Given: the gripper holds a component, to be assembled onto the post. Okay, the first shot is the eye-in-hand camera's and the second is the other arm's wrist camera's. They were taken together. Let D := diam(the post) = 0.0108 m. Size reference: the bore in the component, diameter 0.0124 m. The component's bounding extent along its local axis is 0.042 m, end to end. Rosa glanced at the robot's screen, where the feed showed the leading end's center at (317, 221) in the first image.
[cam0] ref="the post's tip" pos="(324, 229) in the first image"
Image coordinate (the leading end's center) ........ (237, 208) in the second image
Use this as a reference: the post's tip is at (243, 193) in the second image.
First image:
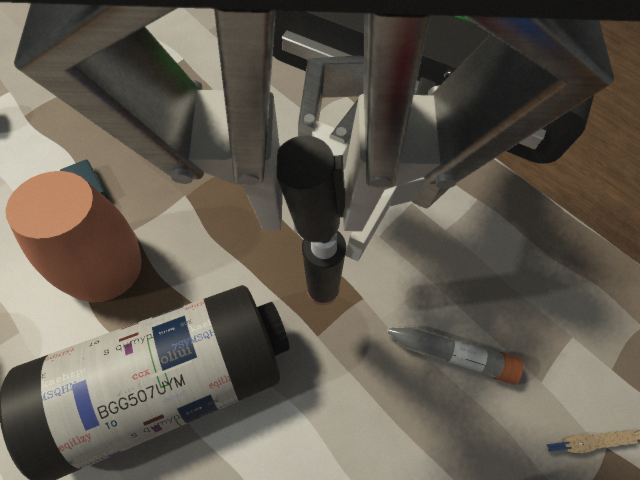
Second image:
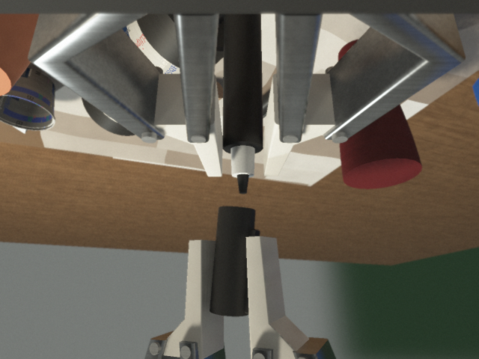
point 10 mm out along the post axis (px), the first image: (324, 219)
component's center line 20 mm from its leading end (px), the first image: (311, 197)
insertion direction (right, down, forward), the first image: [0.00, 0.33, 0.95]
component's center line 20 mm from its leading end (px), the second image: (233, 255)
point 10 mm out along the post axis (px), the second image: (243, 216)
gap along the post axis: 6.6 mm
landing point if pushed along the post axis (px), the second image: (237, 193)
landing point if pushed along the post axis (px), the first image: (317, 228)
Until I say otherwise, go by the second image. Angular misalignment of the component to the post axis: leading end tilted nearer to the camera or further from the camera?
nearer
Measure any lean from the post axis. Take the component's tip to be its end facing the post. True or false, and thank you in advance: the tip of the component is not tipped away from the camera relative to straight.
True
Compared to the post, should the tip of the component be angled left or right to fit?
Left.
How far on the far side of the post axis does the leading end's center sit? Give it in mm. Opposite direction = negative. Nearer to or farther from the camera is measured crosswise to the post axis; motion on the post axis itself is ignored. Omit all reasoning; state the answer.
0.6
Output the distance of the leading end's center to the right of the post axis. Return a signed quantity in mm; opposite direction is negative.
-2.5
